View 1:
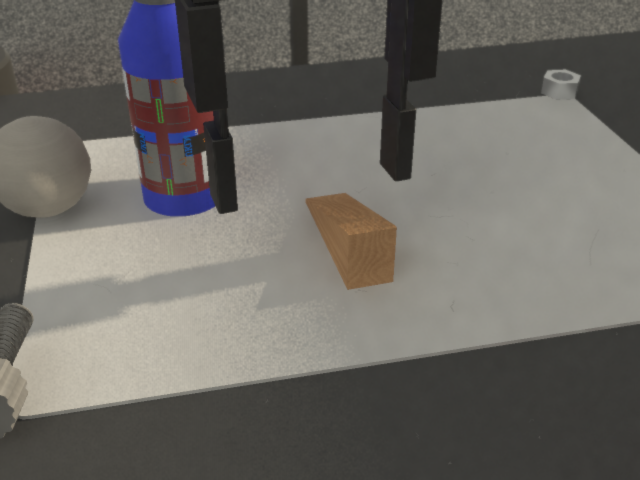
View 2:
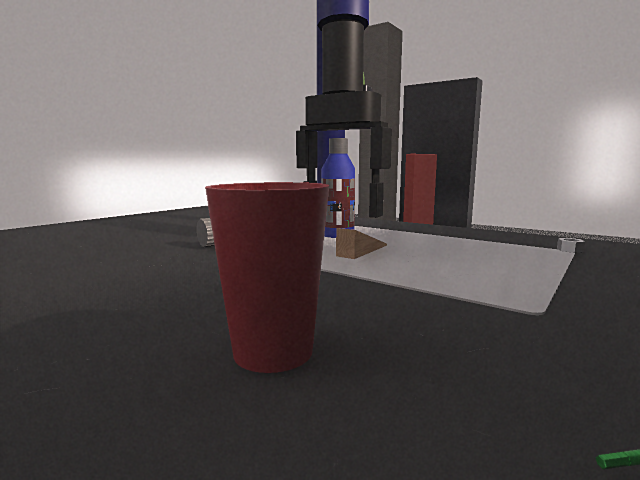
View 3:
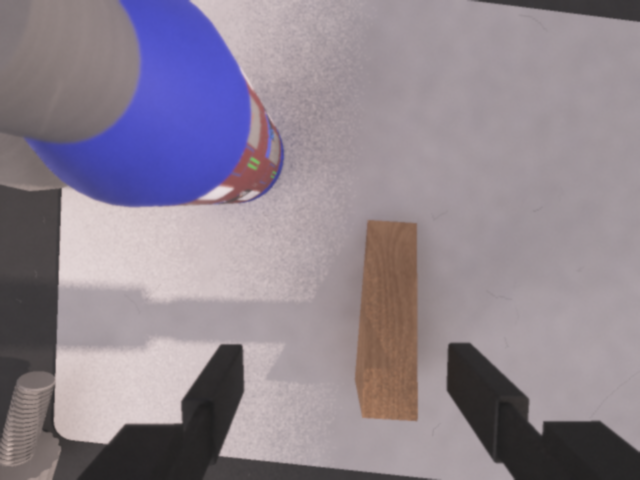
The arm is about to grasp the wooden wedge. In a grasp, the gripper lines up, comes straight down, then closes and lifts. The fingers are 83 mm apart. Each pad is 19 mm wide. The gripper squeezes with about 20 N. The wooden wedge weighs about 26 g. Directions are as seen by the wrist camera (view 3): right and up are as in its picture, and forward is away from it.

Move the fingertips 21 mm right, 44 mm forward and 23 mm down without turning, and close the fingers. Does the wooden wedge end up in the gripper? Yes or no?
Yes

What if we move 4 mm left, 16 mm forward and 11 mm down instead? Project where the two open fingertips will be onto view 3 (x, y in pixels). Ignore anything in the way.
[243, 378] and [424, 377]

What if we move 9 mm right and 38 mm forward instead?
[276, 341] and [437, 340]
